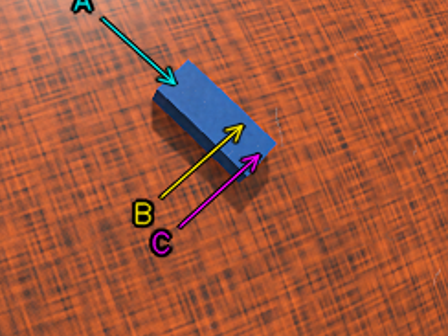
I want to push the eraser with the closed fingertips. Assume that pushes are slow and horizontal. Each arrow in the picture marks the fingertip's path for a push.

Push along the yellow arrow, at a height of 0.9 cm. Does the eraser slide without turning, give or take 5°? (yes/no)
no
